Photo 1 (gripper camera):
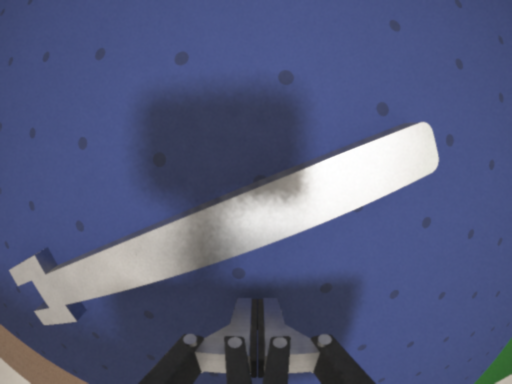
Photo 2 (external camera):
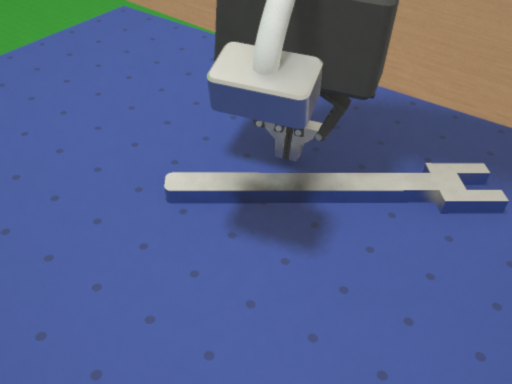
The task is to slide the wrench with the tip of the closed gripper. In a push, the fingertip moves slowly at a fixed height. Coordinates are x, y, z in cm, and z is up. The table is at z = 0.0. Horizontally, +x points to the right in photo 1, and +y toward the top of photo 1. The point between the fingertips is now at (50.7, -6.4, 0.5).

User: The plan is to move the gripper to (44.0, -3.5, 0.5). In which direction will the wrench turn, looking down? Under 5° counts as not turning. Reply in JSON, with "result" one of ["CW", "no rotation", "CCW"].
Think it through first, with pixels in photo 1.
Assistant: The push goes from (257, 309) to (102, 241).
In photo 1, it goes mostly left.
The center of mass is at (134, 259).
The push's line passes through the center of mass.
Pushing left, through the center of mass, slides it with almost no turn.
Answer: {"result": "no rotation"}
